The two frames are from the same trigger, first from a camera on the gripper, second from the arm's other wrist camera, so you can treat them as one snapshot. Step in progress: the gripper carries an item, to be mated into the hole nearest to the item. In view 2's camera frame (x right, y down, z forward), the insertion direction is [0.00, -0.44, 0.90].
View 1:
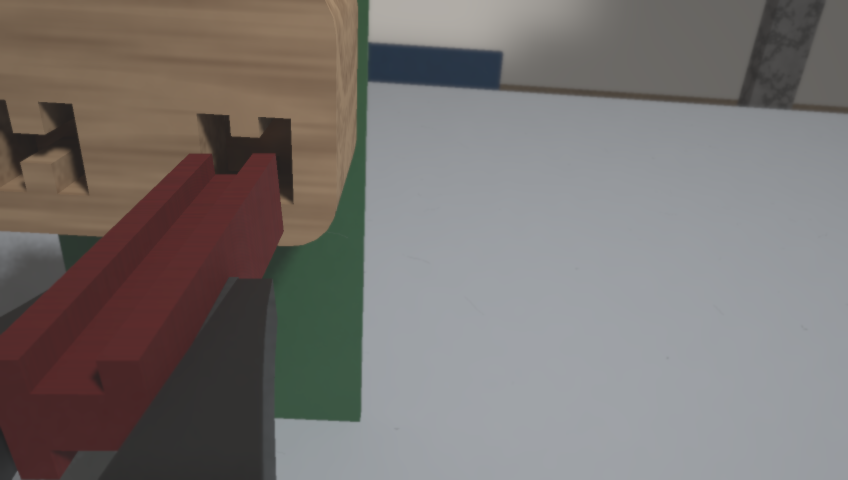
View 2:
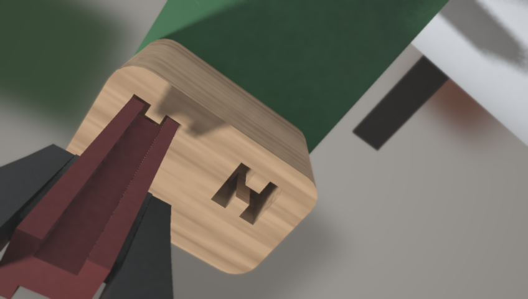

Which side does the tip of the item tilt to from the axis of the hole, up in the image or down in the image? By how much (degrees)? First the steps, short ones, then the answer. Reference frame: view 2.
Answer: Tip at (144, 131)
50 mm back along its center line: (81, 228)
If it were straight, that would be at (79, 227)
The difference has a component of 0.7 px down in the image
At about 4.0 px/mm, that's 0.7 / 4.0 = 0.2 mm
Its back end leans asin(0.2 / 50) = 0° that way
Final answer: 0 degrees
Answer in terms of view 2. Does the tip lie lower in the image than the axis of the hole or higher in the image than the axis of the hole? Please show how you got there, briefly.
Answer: Tip at (144, 131), hole at (144, 130)
Gap along the axis ≈ 7.9 mm
Pushed straight in, it lands at (150, 121)
Its miss has a component of 8.9 px up in the image
Scale that way ≈ 2.73 px/mm
Offset = 8.9 / 2.73 = 3.3 mm
Final answer: higher
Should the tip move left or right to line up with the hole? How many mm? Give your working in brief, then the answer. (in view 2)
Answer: Tip at (144, 131), hole at (144, 130)
Gap along the axis ≈ 7.9 mm
Pushed straight in, it lands at (150, 121)
Its miss has a component of 7.3 px right
Scale that way ≈ 2.93 px/mm
Offset = 7.3 / 2.93 = 2.5 mm
Final answer: 2.5 mm left
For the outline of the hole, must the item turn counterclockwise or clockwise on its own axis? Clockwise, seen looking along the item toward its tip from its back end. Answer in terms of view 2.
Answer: clockwise
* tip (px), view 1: (238, 193)
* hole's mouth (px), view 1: (246, 160)
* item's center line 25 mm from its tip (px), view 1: (196, 251)
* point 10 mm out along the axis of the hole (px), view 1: (233, 177)
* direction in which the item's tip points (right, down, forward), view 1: [0.01, -0.44, 0.90]
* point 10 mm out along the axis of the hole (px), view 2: (136, 142)
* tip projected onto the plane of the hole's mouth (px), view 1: (247, 179)
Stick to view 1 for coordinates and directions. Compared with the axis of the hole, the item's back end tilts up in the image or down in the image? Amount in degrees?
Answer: 0 degrees
